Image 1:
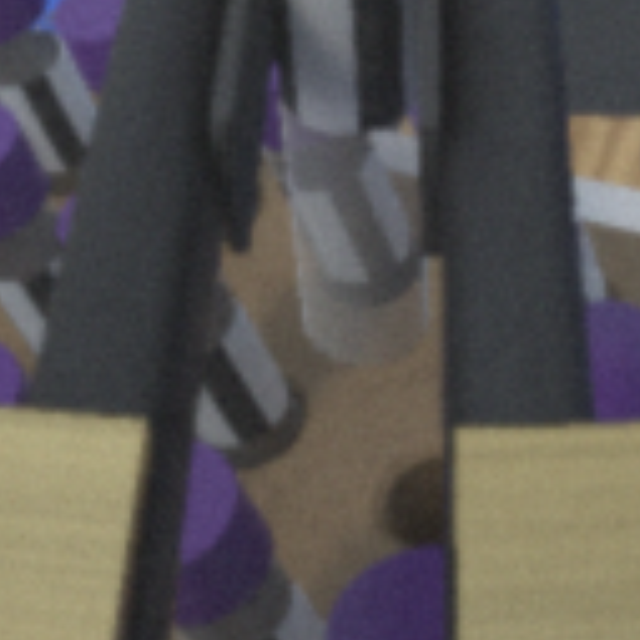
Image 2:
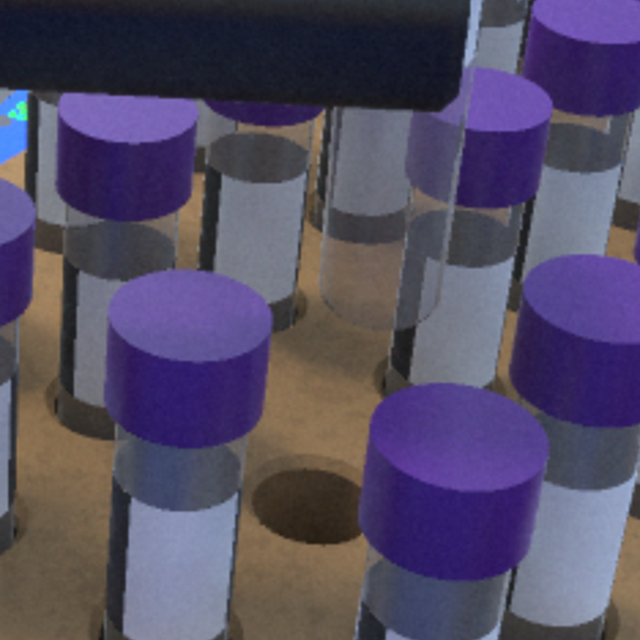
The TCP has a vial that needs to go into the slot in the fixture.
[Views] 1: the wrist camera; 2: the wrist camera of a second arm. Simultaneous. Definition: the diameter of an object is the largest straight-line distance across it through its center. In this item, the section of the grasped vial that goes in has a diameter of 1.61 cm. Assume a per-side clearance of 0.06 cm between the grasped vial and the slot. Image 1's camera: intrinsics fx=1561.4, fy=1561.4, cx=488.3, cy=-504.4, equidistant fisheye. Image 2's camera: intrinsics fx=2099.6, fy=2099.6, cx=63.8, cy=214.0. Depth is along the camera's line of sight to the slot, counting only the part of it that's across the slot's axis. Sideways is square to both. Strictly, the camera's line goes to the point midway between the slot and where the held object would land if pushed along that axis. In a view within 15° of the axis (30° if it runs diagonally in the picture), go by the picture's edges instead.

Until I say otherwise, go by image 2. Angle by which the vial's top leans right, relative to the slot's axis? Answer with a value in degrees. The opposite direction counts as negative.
-1
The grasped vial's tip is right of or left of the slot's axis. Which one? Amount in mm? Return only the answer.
5.3 mm right
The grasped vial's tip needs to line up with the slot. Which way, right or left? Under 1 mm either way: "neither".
Left
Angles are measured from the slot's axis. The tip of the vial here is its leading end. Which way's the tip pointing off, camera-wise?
Away from the camera.
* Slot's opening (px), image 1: (440, 496)
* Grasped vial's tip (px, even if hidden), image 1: (367, 321)
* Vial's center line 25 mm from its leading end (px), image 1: (358, 197)
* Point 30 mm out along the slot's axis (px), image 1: (377, 379)
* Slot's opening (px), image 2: (313, 498)
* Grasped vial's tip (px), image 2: (379, 290)
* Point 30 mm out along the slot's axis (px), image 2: (334, 323)
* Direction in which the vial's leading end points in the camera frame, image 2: [0.03, 0.70, 0.72]
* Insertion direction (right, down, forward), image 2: [-0.03, 0.85, 0.52]
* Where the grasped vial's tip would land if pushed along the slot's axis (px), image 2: (351, 502)
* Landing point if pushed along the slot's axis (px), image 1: (441, 467)
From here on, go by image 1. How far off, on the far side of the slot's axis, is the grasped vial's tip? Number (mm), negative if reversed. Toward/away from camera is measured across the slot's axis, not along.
4.9
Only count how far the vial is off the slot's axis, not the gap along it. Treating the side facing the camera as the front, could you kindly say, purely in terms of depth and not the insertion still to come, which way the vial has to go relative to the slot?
Toward the front
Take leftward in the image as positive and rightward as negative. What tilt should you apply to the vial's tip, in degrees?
-13°
